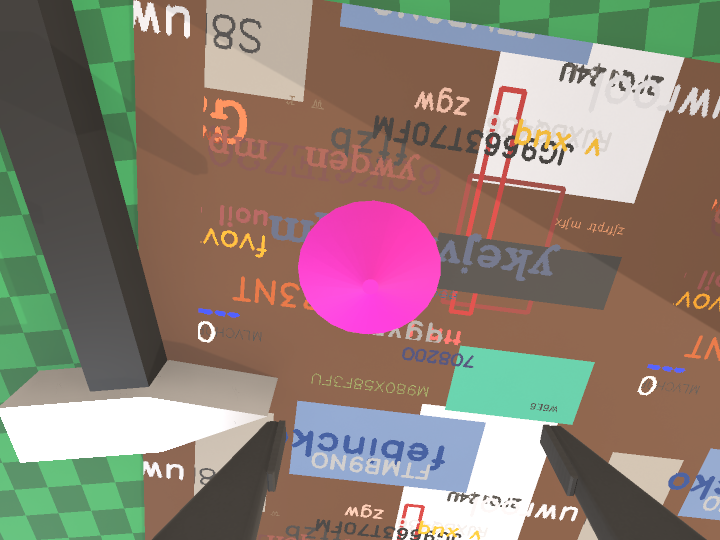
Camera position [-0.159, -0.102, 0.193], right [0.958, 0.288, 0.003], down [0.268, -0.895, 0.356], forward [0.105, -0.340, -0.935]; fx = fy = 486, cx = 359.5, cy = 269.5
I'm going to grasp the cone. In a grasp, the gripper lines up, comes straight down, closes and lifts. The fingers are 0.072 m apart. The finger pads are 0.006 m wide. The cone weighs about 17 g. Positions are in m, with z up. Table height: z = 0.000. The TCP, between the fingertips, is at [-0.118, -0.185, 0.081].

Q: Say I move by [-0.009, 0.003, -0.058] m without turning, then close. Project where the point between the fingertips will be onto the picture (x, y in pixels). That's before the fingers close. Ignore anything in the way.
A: [379, 320]

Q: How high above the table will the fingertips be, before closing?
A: 0.022 m

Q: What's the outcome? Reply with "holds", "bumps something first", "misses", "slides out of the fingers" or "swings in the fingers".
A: misses

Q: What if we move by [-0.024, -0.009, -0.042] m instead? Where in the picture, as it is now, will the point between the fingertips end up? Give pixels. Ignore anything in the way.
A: [331, 357]

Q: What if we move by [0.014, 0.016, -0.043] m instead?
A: [453, 325]
